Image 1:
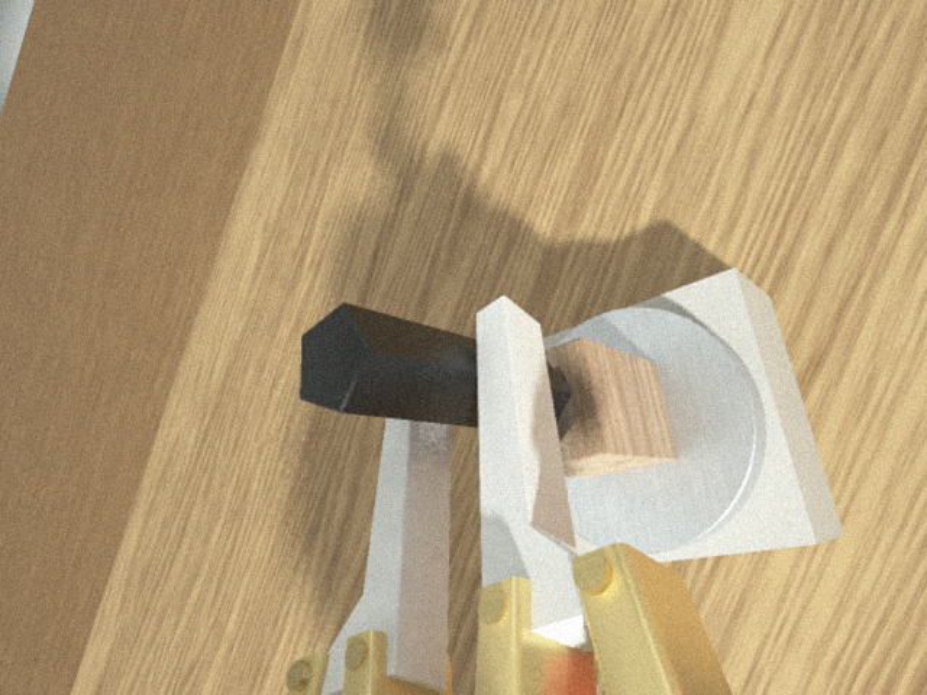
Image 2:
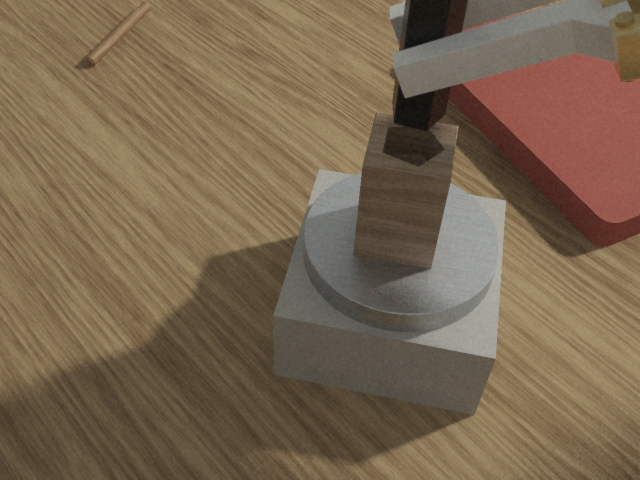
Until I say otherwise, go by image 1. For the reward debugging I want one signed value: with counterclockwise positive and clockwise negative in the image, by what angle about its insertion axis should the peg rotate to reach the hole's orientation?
-11°

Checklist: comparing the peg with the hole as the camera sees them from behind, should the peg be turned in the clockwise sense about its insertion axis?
Yes

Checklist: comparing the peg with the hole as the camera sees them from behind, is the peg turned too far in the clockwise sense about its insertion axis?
No

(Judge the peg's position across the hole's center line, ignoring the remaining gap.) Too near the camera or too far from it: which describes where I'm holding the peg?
Too near the camera.

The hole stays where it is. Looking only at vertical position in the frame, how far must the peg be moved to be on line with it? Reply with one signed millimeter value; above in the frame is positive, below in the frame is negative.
-2.0 mm

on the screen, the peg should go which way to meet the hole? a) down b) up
a
